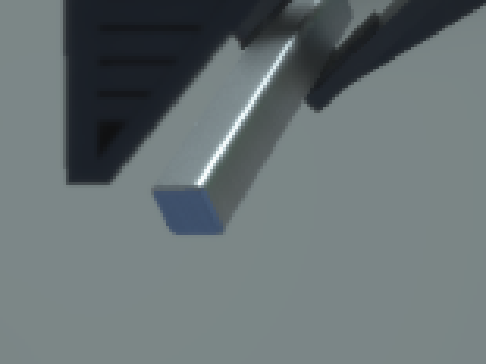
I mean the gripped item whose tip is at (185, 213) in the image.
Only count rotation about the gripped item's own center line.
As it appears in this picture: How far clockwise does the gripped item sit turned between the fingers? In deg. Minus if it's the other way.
30
